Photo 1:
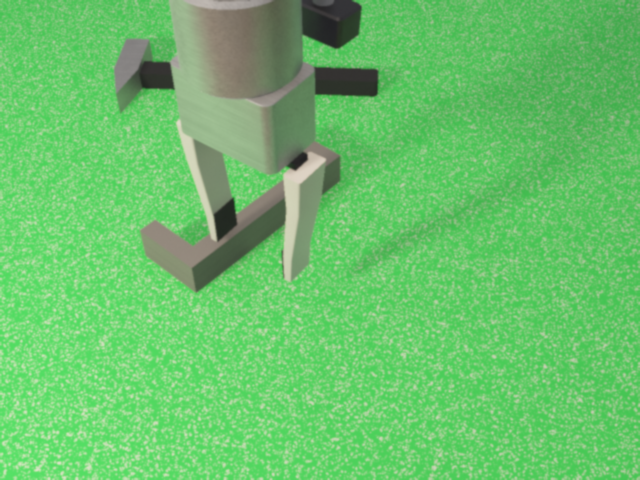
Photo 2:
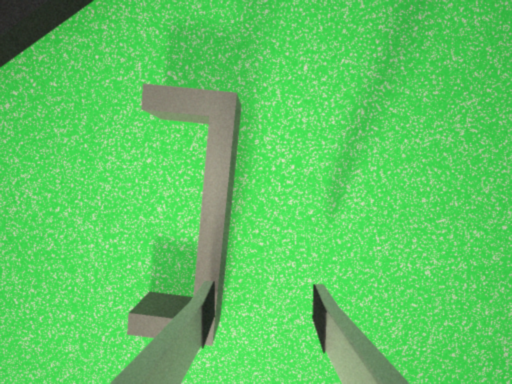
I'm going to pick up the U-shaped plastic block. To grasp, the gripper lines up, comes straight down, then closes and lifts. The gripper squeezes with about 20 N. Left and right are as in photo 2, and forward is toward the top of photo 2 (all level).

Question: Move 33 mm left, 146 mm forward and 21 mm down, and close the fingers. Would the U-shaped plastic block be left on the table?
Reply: Yes

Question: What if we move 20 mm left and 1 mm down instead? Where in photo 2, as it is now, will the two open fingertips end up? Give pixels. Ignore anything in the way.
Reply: (185, 296) and (281, 299)

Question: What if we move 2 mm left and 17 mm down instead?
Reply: (218, 285) and (305, 288)

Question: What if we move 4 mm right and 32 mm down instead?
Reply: (228, 276) and (309, 278)
